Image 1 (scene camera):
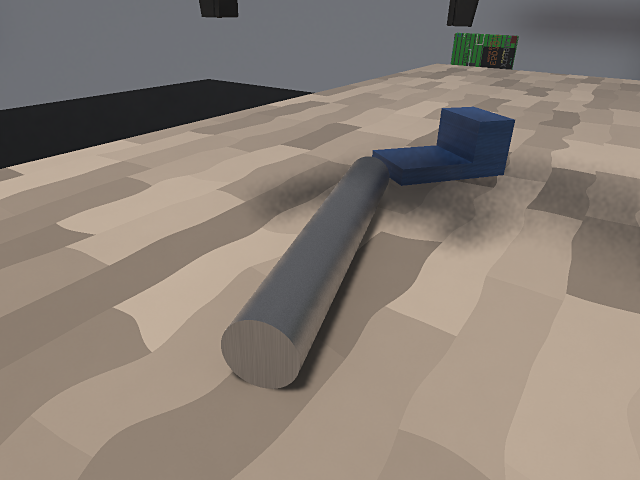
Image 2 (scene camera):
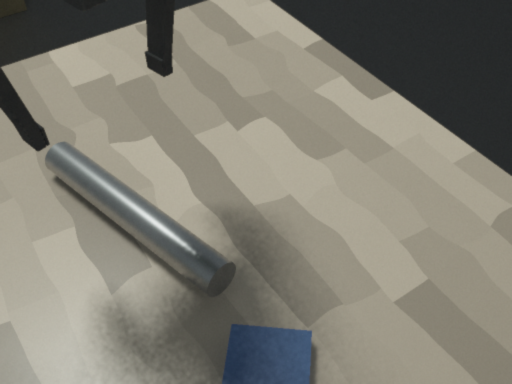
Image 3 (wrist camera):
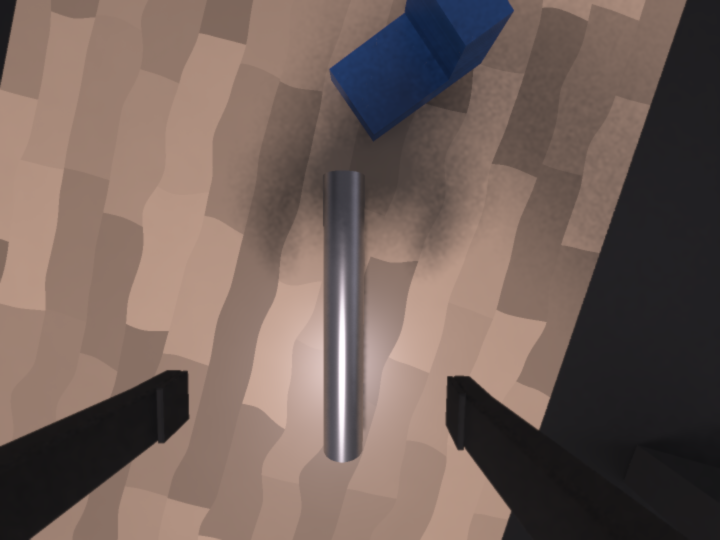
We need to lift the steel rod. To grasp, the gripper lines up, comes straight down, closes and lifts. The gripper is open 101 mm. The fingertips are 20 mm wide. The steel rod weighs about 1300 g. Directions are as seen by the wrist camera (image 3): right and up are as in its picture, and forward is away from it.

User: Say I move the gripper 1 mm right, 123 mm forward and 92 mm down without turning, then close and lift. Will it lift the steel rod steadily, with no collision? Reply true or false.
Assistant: false
